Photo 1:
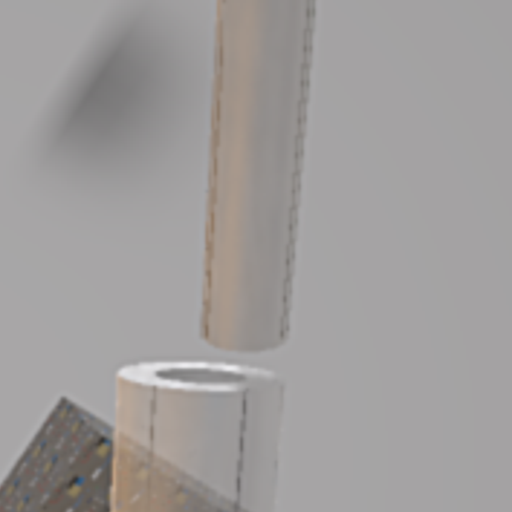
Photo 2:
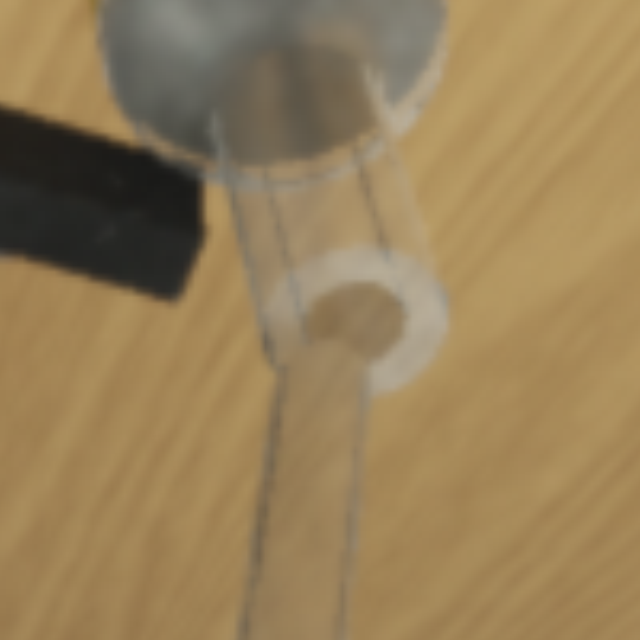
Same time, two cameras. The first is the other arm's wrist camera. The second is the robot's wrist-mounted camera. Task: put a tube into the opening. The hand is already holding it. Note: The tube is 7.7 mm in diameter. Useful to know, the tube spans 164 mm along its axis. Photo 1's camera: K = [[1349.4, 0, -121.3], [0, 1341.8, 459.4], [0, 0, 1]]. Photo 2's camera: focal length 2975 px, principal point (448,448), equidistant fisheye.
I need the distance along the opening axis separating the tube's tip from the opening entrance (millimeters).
4.2
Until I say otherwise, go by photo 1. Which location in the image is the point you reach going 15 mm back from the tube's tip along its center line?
(254,175)
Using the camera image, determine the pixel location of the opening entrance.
(200,375)
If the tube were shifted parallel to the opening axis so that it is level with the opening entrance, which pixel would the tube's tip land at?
(240,380)
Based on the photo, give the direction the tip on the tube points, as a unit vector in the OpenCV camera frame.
[0.07, 0.88, 0.47]
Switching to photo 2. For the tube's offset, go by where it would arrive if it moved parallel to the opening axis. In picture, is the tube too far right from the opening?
No
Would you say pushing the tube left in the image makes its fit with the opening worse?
Yes
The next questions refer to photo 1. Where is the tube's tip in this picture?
(243,334)
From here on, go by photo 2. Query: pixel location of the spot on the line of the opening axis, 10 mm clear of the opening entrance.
(376,401)
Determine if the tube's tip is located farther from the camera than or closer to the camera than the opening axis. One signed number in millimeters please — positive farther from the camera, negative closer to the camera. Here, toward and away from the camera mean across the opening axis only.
1.4
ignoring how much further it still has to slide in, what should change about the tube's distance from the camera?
make it closer
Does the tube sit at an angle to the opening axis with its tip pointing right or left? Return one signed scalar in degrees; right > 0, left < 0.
10
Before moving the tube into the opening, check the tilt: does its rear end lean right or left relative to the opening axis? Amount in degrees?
10 degrees left
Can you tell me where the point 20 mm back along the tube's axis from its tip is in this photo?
(307,511)
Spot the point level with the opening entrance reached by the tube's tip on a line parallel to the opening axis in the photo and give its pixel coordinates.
(314,350)
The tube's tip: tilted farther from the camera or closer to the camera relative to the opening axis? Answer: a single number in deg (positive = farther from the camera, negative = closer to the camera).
12
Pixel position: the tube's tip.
(323,382)
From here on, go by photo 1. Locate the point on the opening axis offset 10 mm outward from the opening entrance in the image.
(207,269)
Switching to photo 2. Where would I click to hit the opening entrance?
(355,325)
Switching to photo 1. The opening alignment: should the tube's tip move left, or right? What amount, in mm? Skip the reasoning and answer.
3.6 mm left
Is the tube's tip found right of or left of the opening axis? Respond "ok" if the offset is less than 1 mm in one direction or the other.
right
